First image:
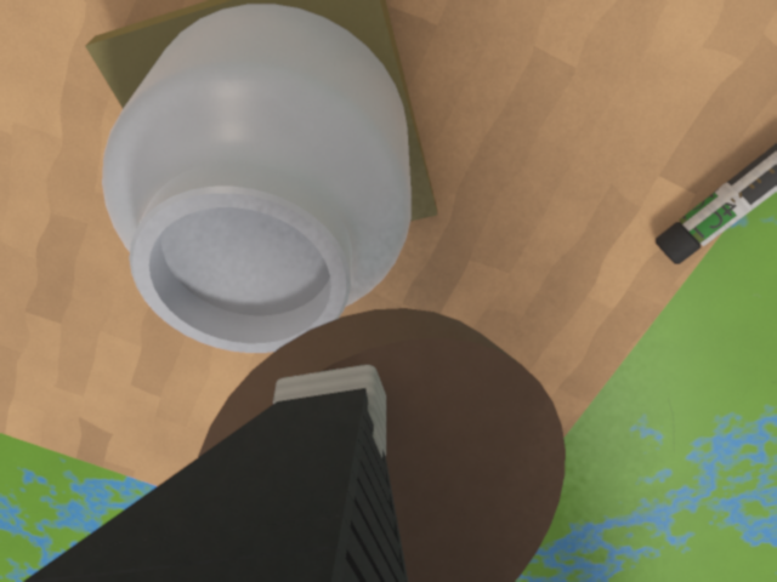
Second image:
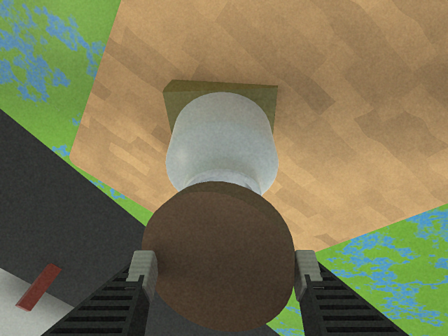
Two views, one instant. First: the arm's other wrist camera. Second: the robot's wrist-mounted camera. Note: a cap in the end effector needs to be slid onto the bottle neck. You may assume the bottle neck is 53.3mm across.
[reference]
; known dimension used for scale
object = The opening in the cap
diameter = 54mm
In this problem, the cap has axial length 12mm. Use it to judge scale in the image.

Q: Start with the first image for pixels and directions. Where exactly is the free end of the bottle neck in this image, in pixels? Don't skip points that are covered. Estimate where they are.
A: [241, 282]

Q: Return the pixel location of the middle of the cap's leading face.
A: [374, 471]

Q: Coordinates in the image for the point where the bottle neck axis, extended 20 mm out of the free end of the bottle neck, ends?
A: [225, 341]

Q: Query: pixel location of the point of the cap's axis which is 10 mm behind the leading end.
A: [396, 508]

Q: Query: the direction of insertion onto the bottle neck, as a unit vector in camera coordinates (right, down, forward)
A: [-0.01, -0.67, 0.75]

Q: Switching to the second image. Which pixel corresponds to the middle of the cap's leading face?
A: [221, 248]

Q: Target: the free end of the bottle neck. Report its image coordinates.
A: [221, 199]

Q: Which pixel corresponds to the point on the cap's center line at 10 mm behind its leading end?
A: [214, 262]

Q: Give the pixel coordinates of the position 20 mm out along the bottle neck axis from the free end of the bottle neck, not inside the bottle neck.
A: [221, 224]

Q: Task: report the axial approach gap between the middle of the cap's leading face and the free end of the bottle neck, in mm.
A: 57 mm

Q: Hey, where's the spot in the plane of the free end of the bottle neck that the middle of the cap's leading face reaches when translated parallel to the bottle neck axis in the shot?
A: [222, 160]

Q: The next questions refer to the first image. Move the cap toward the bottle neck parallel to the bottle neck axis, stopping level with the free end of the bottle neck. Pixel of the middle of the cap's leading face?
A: [377, 258]

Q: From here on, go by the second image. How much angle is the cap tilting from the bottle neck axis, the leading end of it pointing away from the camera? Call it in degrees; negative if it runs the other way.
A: 26

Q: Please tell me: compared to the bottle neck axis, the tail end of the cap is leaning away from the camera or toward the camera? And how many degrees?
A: toward, 26 degrees

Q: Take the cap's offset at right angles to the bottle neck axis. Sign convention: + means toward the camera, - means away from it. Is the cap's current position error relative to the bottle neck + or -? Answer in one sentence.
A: The error is +.

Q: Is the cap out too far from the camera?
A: No

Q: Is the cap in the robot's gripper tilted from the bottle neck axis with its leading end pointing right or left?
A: right
